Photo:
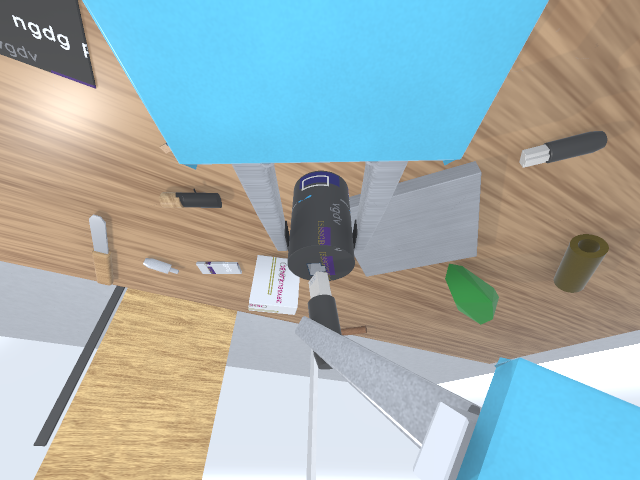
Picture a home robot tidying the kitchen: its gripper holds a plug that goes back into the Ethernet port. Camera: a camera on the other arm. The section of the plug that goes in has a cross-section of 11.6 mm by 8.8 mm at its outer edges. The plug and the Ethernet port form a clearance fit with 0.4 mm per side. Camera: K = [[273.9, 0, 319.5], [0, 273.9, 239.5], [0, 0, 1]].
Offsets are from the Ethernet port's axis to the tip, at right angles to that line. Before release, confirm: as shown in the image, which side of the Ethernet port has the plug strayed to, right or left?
Right
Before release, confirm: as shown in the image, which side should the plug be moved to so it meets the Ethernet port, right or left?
Left
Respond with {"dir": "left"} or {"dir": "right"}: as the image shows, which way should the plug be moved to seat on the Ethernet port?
{"dir": "left"}
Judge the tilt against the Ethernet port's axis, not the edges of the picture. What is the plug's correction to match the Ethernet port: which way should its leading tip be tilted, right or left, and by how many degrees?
Right, 8 degrees
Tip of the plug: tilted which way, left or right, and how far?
8° to the left
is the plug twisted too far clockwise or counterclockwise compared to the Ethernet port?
clockwise
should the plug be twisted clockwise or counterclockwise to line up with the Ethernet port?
counterclockwise
